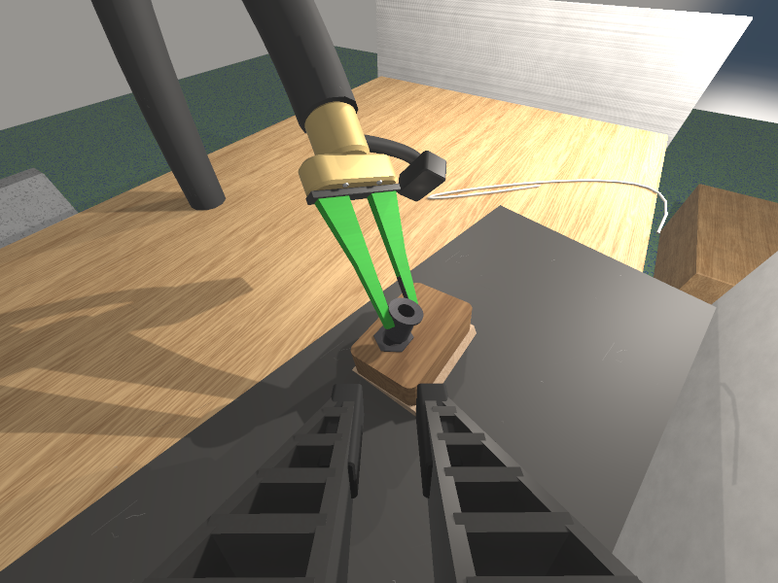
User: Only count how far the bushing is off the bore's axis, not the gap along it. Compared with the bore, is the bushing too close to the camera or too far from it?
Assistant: Too close
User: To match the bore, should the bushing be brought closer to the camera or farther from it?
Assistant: Farther
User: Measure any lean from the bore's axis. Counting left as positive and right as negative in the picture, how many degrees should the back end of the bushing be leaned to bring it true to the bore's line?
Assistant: 21°
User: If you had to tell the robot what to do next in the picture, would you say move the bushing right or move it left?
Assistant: I'd say move it left.
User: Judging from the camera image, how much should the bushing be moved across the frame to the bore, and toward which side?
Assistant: 3 mm toward the left
